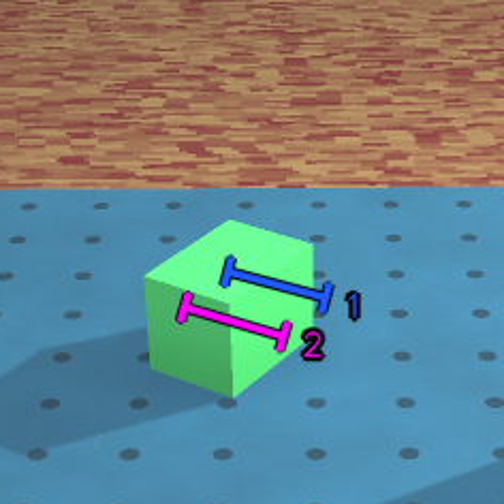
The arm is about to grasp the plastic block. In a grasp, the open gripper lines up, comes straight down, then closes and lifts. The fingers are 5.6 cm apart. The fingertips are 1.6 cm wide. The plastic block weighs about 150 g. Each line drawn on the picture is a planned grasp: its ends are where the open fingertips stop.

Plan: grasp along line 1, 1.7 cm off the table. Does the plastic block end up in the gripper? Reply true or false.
true
